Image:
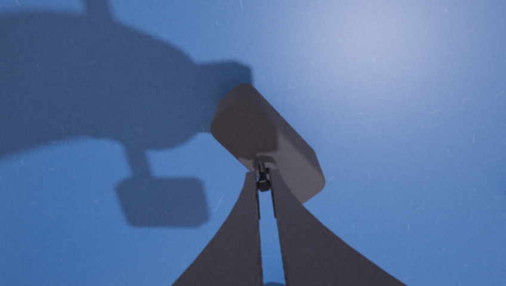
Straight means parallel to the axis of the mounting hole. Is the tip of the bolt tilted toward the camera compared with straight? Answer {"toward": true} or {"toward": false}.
{"toward": false}

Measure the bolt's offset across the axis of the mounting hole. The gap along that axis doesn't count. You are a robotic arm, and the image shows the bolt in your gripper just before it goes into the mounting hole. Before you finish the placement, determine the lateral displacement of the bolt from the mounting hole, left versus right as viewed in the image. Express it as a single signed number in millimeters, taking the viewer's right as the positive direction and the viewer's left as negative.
-3 mm

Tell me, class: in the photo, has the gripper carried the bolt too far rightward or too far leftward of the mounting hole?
It has carried it too far leftward.

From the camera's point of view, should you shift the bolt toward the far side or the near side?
The far side

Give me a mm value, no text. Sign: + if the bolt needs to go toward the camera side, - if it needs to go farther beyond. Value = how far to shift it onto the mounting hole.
-7

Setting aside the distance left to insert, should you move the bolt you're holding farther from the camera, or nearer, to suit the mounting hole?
Farther
